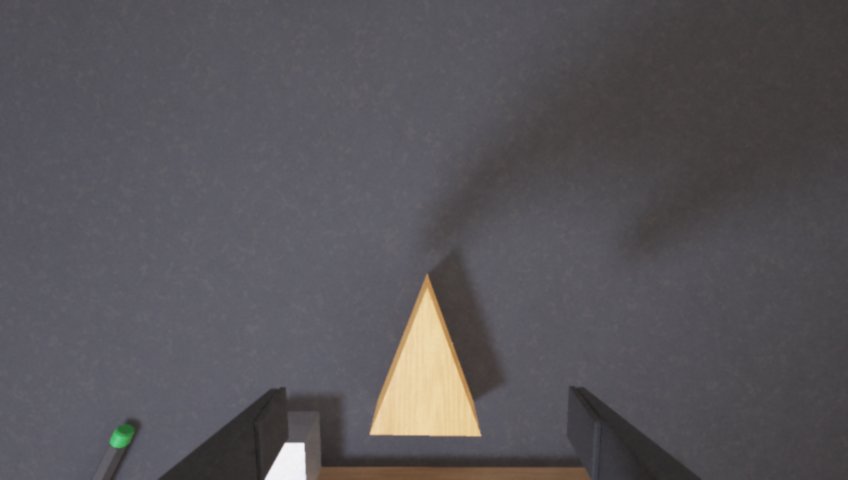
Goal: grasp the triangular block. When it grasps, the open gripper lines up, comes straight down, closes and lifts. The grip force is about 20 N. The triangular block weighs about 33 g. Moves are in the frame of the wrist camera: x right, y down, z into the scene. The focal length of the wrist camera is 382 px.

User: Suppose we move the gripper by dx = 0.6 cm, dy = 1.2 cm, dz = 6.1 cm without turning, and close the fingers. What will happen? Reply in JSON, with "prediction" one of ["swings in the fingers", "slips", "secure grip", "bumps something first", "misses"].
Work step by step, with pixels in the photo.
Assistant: Open fingertips: (344, 379) and (531, 378)
Their height above the table: 2.4 cm
Way in: clear.
The fingers overlap it by 0.5 cm from their tips.
Width at the pads: 3.9 cm
Once gripped, the pads press on it about 20° from head-on.
Weight: about 33 g
Center of mass: (426, 372), 0.1 cm horizontally from the middle of where it's gripped
The pads can hold that.
Answer: {"prediction": "secure grip"}

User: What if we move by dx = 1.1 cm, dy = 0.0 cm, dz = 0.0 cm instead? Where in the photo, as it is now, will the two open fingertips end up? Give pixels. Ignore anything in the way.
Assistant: (323, 411) and (602, 410)

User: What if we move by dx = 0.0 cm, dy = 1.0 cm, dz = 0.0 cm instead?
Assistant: (287, 442) and (567, 442)

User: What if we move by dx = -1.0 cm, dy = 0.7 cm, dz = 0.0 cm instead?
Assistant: (255, 432) and (534, 431)

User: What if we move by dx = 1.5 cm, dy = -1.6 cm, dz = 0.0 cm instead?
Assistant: (333, 361) and (613, 360)
